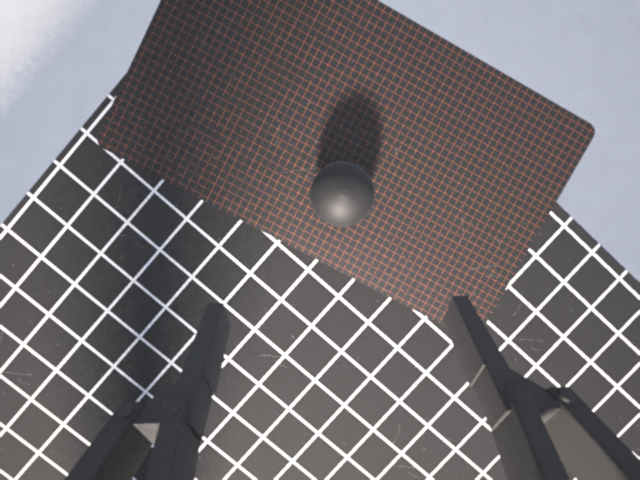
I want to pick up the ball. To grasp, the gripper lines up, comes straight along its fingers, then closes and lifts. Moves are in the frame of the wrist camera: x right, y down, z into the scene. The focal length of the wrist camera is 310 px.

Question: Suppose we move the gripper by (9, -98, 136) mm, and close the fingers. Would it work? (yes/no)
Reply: no

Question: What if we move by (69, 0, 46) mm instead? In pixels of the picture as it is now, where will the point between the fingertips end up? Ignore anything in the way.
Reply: (448, 293)

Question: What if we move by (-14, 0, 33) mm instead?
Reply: (309, 298)

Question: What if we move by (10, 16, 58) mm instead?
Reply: (348, 316)

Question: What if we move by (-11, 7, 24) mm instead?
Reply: (314, 313)
